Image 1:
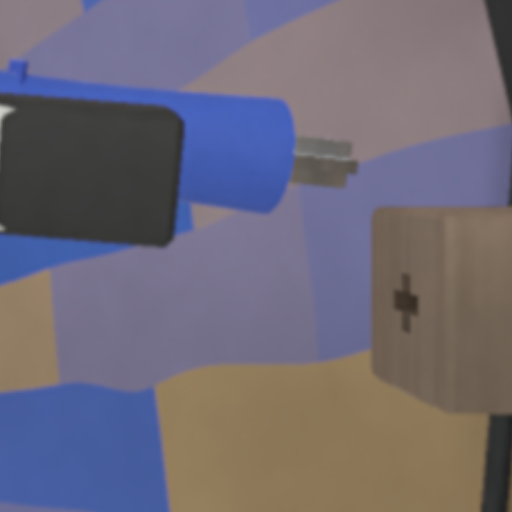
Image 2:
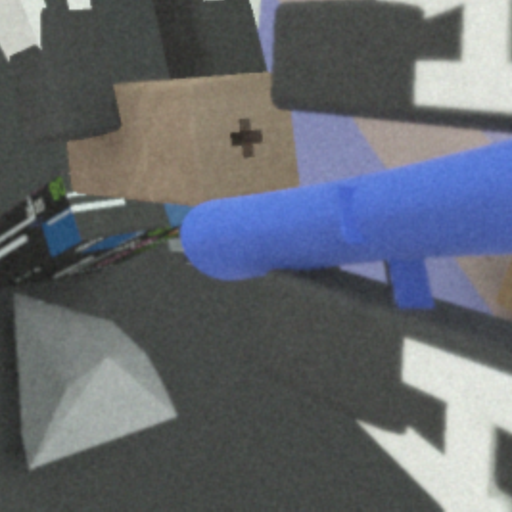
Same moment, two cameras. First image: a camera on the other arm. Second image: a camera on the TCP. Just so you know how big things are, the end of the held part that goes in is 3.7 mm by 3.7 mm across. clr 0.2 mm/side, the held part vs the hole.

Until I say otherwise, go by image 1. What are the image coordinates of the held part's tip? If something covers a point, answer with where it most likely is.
[345, 164]

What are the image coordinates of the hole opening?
[405, 302]

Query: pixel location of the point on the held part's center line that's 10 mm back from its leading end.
[231, 152]

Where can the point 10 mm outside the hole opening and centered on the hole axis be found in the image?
[266, 303]

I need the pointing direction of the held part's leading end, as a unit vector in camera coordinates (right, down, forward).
[0.96, 0.10, 0.27]

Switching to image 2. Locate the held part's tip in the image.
[185, 245]

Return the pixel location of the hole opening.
[246, 137]

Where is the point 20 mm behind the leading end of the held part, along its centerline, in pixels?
[323, 225]

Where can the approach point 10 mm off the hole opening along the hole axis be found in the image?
[325, 138]

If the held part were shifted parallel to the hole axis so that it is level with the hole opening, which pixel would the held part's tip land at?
[180, 244]

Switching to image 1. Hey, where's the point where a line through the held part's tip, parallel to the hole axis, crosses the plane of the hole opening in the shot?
[353, 164]

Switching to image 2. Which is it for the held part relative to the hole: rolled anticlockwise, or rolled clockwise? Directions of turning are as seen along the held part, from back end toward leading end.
Clockwise

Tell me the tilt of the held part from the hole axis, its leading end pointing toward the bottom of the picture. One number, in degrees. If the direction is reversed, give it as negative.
11

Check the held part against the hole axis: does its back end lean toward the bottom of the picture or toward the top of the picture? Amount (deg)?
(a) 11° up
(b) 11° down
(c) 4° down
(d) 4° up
a

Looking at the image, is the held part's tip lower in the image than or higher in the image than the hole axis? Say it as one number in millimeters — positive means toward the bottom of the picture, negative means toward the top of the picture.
11.4

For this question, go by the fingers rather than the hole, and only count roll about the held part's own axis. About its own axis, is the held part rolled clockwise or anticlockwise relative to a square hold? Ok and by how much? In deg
1° anticlockwise

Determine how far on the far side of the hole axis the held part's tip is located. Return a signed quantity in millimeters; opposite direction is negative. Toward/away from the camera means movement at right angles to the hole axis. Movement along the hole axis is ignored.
-7.7

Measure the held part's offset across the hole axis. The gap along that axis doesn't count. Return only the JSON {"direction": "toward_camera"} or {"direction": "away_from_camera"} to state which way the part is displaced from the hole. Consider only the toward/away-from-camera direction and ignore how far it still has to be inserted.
{"direction": "toward_camera"}

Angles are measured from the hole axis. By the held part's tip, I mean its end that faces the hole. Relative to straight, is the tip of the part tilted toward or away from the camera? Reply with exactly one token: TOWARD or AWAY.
AWAY

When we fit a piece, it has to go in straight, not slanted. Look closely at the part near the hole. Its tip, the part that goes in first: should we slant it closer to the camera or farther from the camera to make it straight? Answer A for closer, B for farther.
A

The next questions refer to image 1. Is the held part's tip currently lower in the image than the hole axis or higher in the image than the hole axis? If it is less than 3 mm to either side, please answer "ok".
Higher
